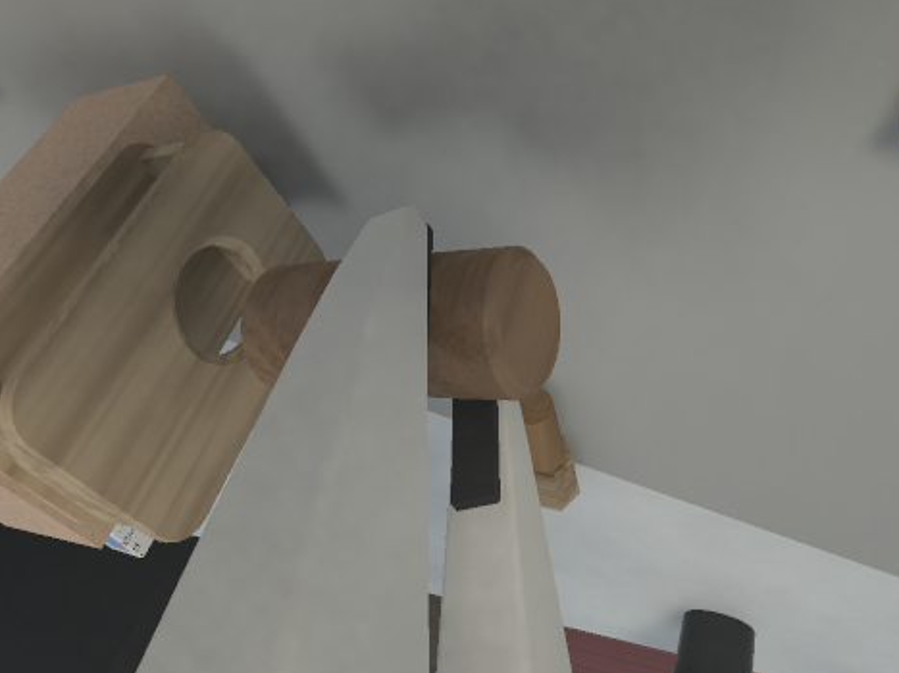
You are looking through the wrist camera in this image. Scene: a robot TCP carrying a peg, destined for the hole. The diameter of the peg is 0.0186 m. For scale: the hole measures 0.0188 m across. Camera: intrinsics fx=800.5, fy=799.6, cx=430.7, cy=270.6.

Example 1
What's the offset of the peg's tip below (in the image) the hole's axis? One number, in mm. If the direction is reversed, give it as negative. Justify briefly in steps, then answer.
Tip at (281, 327), hole at (224, 300)
Gap along the axis ≈ 19.9 mm
Pushed straight in, it lands at (190, 327)
Its miss has a component of 27.3 px toward the bottom of the picture
Scale that way ≈ 6.06 px/mm
Offset = 27.3 / 6.06 = 4.5 mm
Answer: 4.5

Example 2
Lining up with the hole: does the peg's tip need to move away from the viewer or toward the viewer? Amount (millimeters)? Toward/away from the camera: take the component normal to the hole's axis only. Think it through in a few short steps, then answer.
Tip at (281, 327), hole at (224, 300)
Gap along the axis ≈ 19.9 mm
Pushed straight in, it lands at (190, 327)
Its miss has a component of 34.6 px toward the viewer
Scale that way ≈ 4.7 px/mm
Offset = 34.6 / 4.7 = 7.4 mm
Answer: 7.4 mm away
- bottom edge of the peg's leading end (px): (282, 381)
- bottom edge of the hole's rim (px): (224, 355)
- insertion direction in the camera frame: [-0.84, 0.04, 0.54]
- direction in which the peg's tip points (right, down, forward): [-0.83, 0.06, 0.56]
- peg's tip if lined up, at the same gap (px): (314, 297)
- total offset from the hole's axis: 8.6 mm
